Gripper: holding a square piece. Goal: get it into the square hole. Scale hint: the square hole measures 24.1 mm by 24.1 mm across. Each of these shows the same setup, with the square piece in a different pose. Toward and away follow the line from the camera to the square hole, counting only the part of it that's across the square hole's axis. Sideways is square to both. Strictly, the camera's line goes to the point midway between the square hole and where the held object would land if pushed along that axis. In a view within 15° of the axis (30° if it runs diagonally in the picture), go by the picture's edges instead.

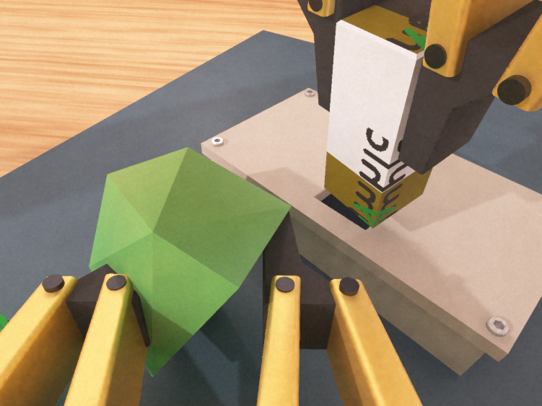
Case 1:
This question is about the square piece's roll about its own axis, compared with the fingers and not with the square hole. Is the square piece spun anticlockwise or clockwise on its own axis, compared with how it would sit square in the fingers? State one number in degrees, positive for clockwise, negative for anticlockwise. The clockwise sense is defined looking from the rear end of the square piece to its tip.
0
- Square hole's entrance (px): (357, 197)

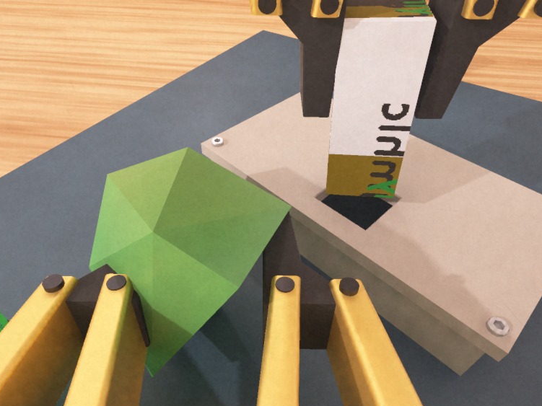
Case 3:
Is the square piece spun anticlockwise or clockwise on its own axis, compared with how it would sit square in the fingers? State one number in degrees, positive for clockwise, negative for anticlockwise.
9
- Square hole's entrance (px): (357, 197)

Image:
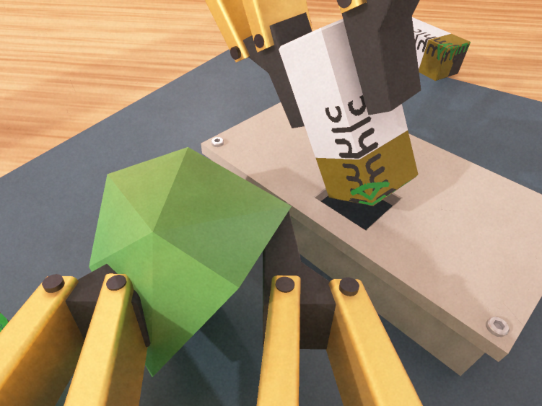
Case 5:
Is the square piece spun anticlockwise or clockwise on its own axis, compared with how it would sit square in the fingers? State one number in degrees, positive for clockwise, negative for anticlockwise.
11
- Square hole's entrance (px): (357, 197)

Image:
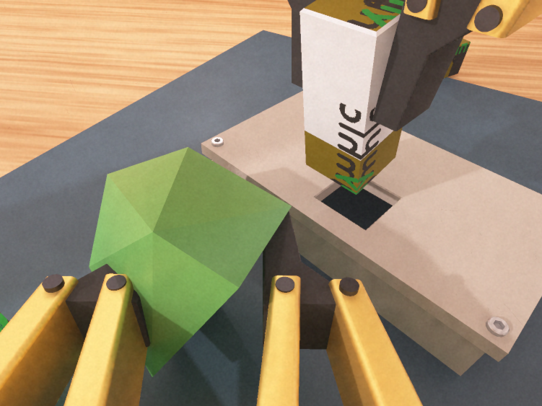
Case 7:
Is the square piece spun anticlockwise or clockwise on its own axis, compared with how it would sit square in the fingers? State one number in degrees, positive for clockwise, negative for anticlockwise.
0
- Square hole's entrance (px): (357, 197)

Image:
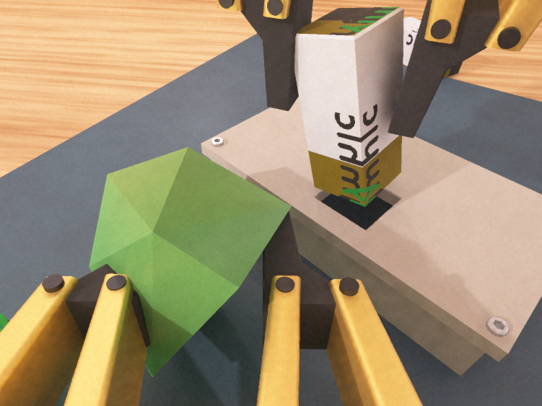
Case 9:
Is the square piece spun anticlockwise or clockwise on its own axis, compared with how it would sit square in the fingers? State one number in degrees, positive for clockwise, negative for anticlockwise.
23
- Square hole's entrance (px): (357, 197)

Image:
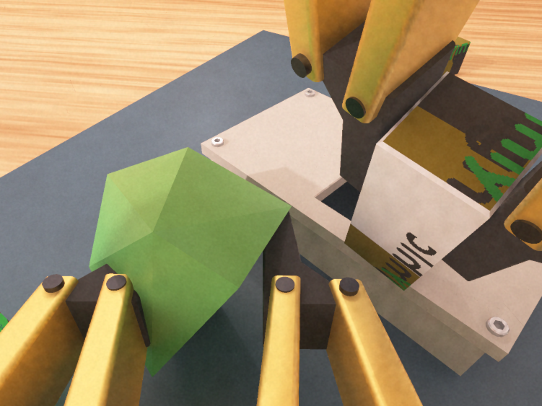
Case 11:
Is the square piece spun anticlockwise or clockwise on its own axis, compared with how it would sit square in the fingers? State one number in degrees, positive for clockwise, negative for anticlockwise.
-4
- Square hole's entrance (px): (357, 197)

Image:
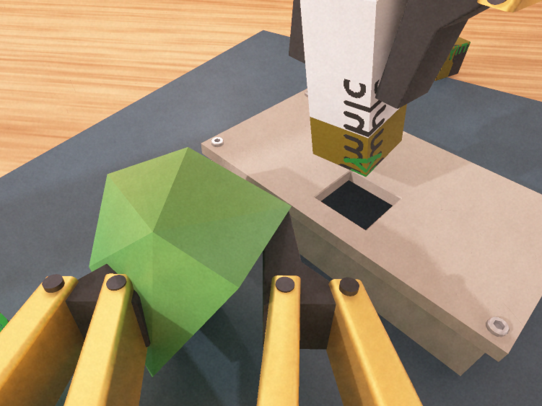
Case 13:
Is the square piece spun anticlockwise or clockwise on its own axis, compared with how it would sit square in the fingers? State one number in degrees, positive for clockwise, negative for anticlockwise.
-3
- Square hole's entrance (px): (357, 197)

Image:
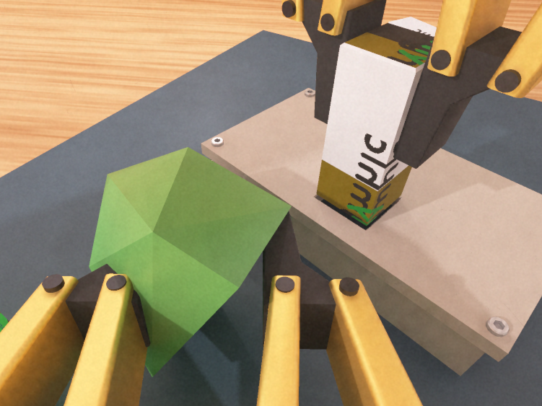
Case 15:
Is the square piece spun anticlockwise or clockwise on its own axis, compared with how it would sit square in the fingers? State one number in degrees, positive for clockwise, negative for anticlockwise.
0
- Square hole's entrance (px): (357, 197)
